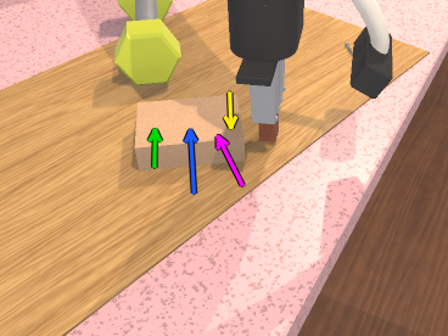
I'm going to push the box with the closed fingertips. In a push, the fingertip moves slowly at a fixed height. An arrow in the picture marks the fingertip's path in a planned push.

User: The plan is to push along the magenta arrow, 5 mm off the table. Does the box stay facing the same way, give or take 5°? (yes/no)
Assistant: no
